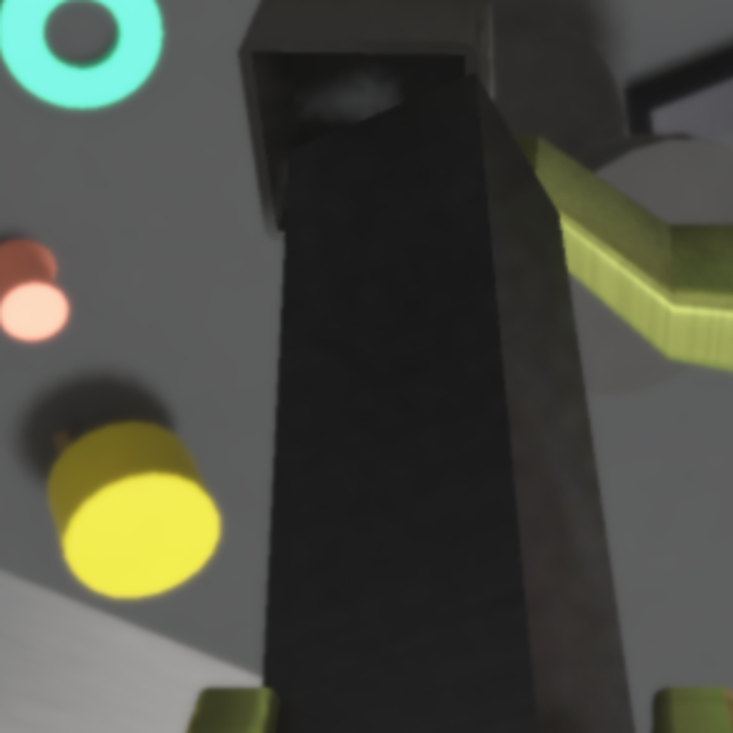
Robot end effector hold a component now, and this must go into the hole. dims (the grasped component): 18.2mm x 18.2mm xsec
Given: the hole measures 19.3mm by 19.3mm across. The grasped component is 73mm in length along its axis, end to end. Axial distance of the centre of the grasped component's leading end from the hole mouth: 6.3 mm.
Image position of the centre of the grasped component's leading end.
(429, 183)

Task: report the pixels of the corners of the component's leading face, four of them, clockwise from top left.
(288, 151), (475, 71), (559, 214), (389, 280)

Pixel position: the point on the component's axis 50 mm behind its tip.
(455, 677)

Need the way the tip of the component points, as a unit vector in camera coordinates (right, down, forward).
[-0.10, -0.76, 0.65]

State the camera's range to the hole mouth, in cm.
13.0 cm

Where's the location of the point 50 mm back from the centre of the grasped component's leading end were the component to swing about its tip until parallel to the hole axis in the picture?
(361, 603)

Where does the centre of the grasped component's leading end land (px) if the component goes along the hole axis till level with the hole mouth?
(434, 149)

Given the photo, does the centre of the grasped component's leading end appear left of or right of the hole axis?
right

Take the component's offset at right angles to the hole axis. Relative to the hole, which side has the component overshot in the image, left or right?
Right

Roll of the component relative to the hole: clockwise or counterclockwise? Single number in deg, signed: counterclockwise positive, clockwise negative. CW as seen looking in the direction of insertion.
24.4

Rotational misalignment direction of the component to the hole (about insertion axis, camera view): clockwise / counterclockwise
counterclockwise

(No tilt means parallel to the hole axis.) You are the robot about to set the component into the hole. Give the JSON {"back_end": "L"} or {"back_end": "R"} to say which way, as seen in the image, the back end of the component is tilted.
{"back_end": "R"}

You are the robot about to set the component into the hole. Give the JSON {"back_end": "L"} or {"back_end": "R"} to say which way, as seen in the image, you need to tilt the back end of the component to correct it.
{"back_end": "L"}

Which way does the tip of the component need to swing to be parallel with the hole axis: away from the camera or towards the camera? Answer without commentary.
away

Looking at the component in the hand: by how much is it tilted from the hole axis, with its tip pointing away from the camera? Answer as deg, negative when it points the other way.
-8.0
